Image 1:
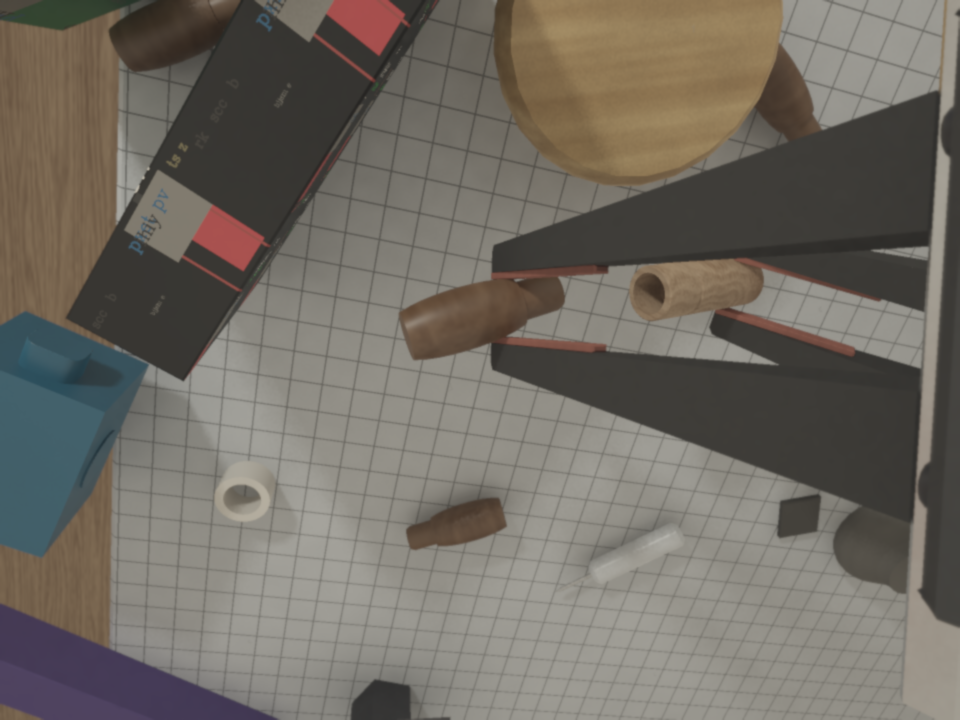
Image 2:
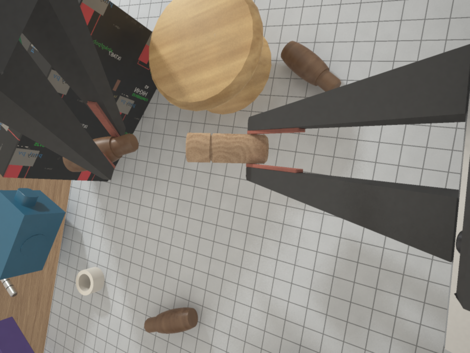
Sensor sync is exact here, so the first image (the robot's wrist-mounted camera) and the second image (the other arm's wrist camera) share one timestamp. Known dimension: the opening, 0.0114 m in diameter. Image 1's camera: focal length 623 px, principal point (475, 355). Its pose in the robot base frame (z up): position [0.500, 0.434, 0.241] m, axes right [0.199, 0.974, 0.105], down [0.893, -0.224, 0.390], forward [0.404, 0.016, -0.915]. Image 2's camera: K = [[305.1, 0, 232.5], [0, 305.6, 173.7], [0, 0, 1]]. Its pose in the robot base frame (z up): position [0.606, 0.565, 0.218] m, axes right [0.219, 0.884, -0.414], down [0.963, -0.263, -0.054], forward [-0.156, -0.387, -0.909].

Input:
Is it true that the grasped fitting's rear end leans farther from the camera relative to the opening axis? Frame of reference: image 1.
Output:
yes

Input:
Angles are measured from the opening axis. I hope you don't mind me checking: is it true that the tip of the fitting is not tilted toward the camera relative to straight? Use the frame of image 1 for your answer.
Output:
No

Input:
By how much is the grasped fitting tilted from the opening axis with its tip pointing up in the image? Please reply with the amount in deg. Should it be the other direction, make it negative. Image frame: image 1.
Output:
9

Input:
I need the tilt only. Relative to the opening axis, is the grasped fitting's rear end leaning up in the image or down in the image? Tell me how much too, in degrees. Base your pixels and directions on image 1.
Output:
9 degrees down

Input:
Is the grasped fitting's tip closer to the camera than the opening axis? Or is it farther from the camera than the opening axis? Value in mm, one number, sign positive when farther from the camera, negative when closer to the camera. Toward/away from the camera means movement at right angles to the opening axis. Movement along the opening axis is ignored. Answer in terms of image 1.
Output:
2.9
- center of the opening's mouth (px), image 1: (648, 293)
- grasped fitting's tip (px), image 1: (557, 289)
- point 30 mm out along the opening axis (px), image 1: (562, 306)
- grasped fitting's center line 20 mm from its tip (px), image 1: (483, 312)
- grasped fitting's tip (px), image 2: (134, 141)
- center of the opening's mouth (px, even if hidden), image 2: (187, 147)
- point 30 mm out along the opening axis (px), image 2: (128, 146)
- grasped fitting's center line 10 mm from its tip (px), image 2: (117, 146)
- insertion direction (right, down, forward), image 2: [1.00, 0.02, 0.03]
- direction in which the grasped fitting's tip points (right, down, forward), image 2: [0.95, -0.25, -0.20]
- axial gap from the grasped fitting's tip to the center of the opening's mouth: 28.7 mm
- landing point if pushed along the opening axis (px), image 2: (188, 143)
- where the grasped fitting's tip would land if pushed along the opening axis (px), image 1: (638, 279)

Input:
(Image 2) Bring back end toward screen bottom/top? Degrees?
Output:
Toward screen top, 17°

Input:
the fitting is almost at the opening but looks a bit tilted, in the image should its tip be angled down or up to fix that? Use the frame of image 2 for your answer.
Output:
its tip should be angled down.
